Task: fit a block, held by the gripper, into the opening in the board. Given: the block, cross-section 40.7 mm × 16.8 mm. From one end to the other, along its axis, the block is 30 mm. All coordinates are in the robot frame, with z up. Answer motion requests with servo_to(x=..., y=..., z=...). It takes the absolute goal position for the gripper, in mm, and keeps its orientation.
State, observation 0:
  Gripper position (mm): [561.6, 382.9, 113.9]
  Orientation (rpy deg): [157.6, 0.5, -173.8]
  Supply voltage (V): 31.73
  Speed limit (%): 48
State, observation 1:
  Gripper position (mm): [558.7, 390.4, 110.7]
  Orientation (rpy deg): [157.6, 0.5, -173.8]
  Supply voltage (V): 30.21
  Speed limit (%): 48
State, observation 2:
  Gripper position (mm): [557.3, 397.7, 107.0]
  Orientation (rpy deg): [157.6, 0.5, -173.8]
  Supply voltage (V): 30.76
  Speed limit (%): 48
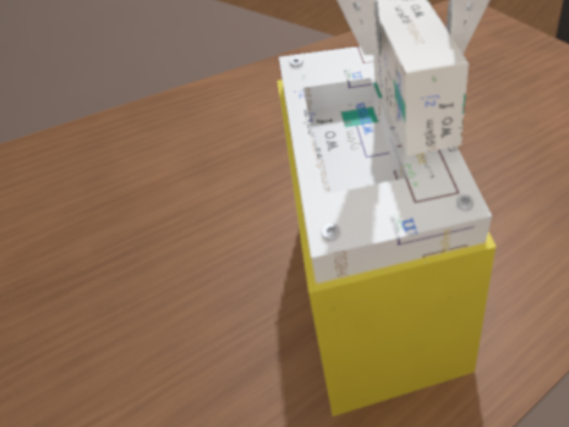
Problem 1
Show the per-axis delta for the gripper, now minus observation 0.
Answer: [-4.3, 14.8, -6.9]

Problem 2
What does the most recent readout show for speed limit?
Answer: 48%
